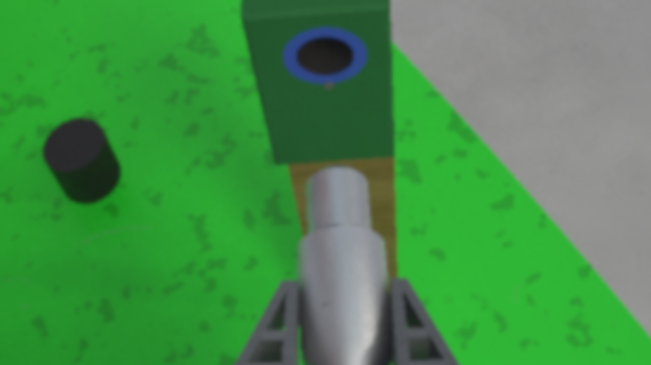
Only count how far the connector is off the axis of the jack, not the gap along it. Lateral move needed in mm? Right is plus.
-1.3 mm
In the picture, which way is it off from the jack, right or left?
right
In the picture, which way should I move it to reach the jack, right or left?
left
